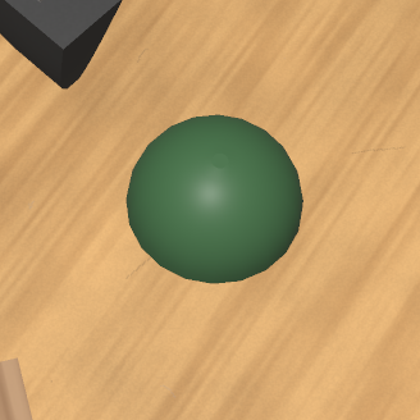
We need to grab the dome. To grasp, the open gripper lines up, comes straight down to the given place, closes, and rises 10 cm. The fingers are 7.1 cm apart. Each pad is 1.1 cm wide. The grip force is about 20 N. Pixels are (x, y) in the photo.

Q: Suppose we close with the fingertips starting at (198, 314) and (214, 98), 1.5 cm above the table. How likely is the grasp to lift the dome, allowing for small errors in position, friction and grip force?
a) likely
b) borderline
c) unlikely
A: b
